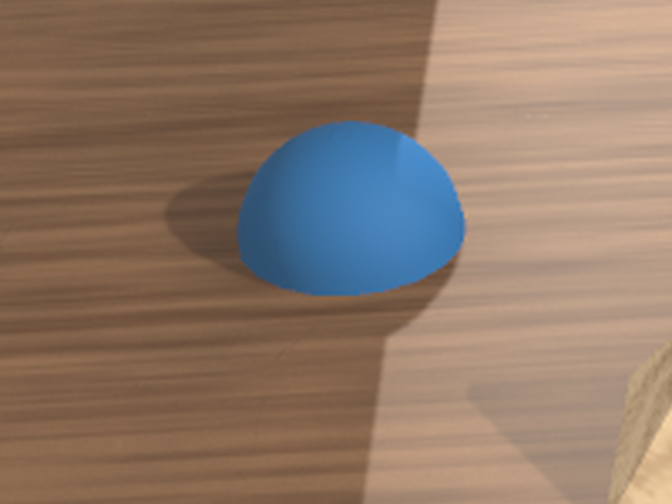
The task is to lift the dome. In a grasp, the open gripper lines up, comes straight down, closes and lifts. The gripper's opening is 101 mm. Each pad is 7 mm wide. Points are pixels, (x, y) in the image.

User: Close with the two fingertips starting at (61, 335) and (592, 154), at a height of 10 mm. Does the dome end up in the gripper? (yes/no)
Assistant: no
